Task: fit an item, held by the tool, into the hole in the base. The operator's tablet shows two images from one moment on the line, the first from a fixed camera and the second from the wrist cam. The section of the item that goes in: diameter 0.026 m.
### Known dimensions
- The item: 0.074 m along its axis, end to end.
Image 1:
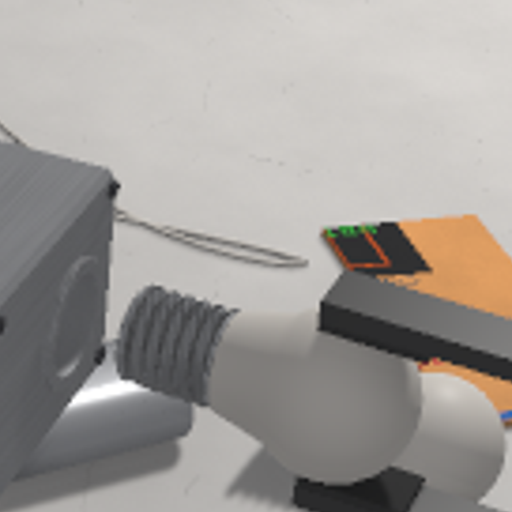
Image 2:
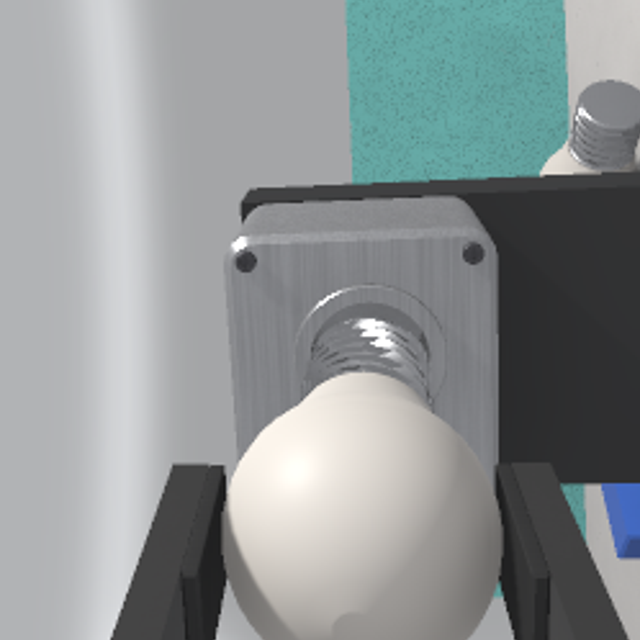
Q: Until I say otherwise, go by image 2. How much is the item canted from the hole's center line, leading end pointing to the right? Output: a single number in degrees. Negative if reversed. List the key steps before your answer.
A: Leading end at (368, 371)
50 mm back along its center line: (360, 518)
If it were straight, that would be at (372, 489)
The difference has a component of 13.2 px to the left
At about 6.48 px/mm, that's 13.2 / 6.48 = 2.0 mm
Its tail end leans asin(2.0 / 50) = 2° that way, so its leading end points to the right
So: 2

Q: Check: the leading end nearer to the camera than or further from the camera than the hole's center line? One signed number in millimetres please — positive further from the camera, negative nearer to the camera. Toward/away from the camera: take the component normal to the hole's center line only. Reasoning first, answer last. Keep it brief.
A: Image 2: leading end at (368, 371), hole at (370, 359)
Image 1: leading end at (137, 332), hole at (76, 325)
Let g be the gap along the axis, d the offset away from image 2's camera, and s the offset to the right in image 2
s ≈ -0.6 mm
In image 2 it looks 2.3 mm out along the axis: 0.35 g + 0.94 d = 2.3
In image 1 it looks 15.1 mm out along the axis: 0.96 g - 0.24 d + 0.17 s = 15.1
Solving: g = 15.0 mm, d = -3.2 mm
So: -3.2

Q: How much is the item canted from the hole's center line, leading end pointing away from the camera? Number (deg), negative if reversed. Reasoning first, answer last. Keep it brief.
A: If it were straight, the item would be seen about 21° from end-on
It's seen about 27° from end-on
Its tail end leans 27 - 21 = 6° further from the camera, so its leading end points nearer to the camera
So: -6

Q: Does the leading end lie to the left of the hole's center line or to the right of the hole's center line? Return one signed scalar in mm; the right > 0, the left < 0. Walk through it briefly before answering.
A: Leading end at (368, 371), hole at (370, 359)
Gap along the axis ≈ 15.1 mm
Pushed straight in, it lands at (367, 346)
Its miss has a component of 2.5 px to the left
Scale that way ≈ 4.47 px/mm
Offset = 2.5 / 4.47 = 0.6 mm
So: -0.6

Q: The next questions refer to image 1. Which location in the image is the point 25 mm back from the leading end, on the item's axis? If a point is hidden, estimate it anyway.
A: (227, 360)

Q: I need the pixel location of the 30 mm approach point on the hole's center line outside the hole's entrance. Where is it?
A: (188, 356)

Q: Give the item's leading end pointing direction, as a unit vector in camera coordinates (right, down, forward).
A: [-0.88, -0.20, 0.44]

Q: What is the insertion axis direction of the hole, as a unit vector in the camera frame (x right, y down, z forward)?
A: [-0.92, -0.21, 0.34]

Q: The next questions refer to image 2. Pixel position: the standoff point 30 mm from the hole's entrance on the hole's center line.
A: (372, 414)

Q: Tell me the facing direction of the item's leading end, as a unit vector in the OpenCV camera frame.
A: [0.12, -0.31, 0.94]

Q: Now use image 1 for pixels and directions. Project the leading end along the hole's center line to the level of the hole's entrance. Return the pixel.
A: (81, 316)
